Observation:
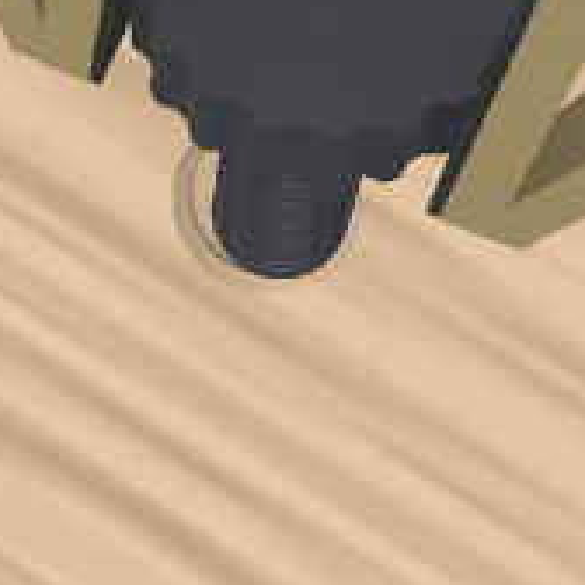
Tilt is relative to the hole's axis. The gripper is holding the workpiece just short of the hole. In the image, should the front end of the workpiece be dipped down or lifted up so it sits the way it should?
up
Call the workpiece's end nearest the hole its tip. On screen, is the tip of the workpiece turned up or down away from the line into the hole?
down
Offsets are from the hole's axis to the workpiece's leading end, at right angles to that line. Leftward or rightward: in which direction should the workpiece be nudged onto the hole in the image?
Leftward
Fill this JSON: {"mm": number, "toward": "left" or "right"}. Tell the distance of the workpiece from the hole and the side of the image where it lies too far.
{"mm": 1.2, "toward": "right"}
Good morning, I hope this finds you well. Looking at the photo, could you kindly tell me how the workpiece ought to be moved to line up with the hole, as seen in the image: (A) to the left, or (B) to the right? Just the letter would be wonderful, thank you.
A
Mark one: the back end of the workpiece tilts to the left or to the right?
right
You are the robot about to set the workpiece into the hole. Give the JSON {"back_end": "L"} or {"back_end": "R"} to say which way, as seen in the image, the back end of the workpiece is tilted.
{"back_end": "R"}
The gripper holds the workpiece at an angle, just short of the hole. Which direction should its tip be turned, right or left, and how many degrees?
Right, 9 degrees
